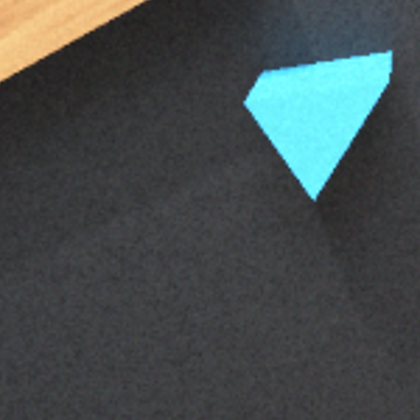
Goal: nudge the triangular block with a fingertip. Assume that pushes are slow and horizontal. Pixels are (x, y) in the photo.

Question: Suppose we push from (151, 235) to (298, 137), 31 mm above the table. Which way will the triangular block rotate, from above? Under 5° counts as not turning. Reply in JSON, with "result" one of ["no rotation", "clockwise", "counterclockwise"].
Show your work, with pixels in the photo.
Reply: In the photo, it goes mostly right.
The center of mass is at (320, 111). Projected to the push's height, it's at (317, 124).
The push's line passes through the center of mass.
Pushing right, through the center of mass, slides it with almost no turn.
Answer: {"result": "no rotation"}
